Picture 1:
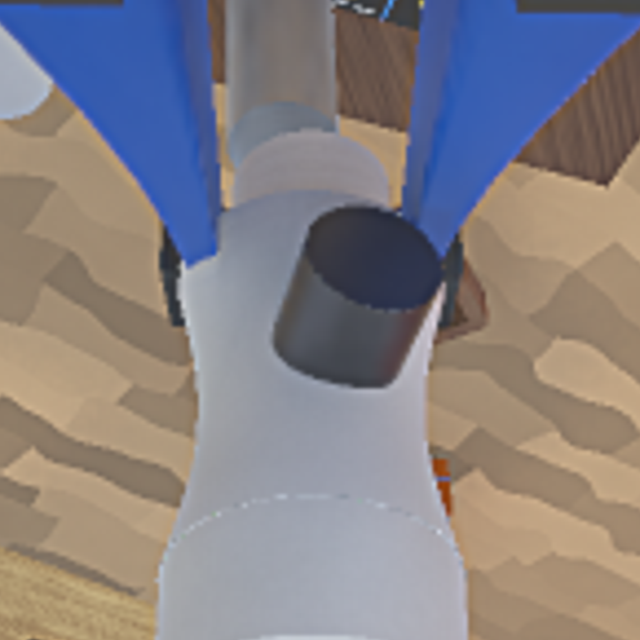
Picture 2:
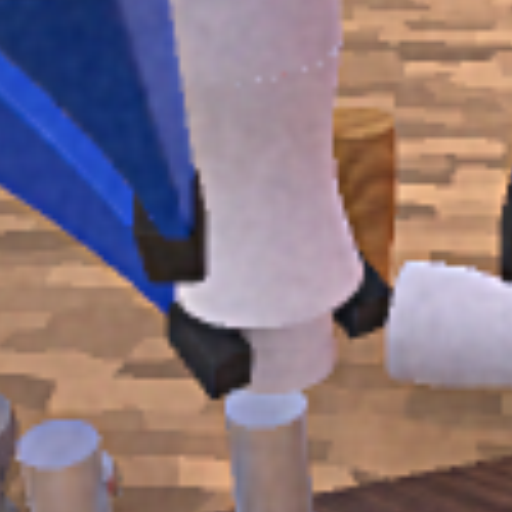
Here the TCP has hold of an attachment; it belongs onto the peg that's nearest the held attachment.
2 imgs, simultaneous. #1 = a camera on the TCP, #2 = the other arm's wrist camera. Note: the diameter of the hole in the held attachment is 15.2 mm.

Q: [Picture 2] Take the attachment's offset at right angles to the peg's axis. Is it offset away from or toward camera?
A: Away

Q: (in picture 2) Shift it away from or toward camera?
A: Toward

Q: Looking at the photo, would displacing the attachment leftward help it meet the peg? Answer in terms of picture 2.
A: Yes

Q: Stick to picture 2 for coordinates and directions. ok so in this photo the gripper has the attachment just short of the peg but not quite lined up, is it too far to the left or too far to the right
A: too far to the right

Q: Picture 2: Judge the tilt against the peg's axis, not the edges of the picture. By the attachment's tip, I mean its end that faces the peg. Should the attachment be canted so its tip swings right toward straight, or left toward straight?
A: Left

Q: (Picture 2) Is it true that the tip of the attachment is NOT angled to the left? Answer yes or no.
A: yes
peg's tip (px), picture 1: (284, 146)
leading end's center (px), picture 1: (311, 191)
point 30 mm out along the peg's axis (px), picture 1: (290, 329)
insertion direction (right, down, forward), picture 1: [-0.05, -0.84, 0.54]
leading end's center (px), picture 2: (279, 363)
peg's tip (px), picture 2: (265, 403)
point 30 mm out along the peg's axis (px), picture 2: (252, 250)
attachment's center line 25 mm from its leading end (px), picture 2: (263, 233)
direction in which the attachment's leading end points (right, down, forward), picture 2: [0.06, 0.78, 0.62]
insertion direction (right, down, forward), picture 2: [0.02, 0.78, 0.63]
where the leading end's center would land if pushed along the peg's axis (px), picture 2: (282, 399)
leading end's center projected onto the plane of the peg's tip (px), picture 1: (309, 149)

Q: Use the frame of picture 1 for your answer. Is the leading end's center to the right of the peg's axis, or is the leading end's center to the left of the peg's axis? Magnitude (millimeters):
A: 3.1 mm right

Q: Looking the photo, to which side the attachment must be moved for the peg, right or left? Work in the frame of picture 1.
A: Left
